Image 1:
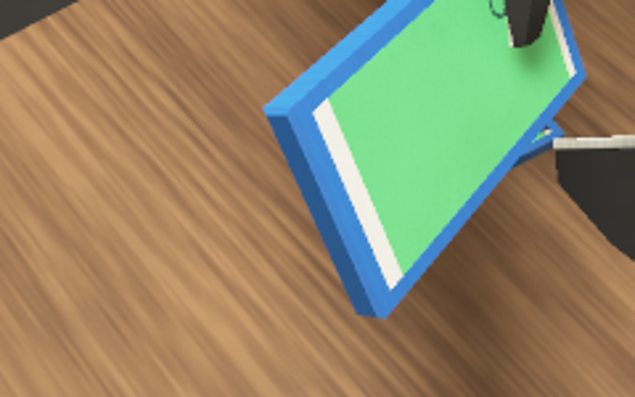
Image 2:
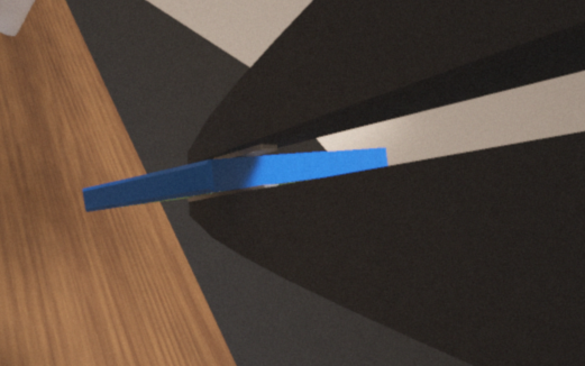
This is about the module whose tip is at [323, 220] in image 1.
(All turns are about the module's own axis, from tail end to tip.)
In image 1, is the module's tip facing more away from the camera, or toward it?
toward
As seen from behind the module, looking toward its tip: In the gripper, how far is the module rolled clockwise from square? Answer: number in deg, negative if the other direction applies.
-2
